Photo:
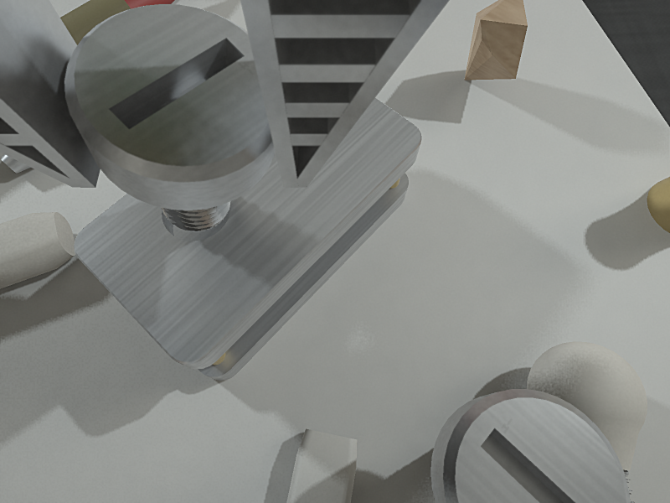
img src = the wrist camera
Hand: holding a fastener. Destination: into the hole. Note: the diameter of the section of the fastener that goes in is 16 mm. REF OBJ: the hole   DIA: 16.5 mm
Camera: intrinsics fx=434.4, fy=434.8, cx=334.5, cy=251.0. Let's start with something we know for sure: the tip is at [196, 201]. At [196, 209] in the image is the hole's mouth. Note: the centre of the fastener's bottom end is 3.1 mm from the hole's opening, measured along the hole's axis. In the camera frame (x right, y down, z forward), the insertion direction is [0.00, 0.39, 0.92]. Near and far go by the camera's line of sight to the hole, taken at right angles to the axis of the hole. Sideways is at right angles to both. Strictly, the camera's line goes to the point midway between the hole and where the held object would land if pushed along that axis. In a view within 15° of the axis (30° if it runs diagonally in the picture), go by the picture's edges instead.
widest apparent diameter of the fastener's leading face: 65 px
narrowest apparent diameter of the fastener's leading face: 57 px
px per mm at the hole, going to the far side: 3.6
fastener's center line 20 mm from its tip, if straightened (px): [165, 149]

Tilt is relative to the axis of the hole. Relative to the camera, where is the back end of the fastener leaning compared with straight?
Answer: Toward the camera

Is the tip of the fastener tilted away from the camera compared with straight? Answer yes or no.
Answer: yes

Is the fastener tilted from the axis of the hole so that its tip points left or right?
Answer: left

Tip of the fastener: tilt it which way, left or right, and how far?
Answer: 9.0° to the right
